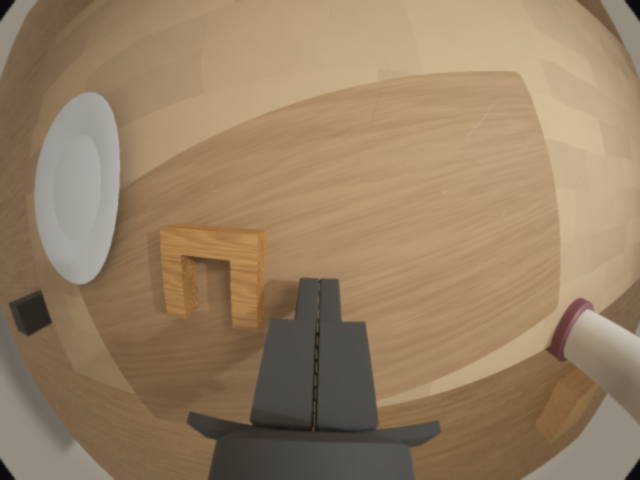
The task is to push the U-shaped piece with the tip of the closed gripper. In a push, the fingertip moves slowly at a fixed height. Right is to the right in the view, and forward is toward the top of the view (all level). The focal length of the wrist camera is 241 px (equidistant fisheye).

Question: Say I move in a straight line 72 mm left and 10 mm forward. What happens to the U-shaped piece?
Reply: It slides along with almost no turn.

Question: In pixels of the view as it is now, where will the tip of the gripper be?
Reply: (217, 270)
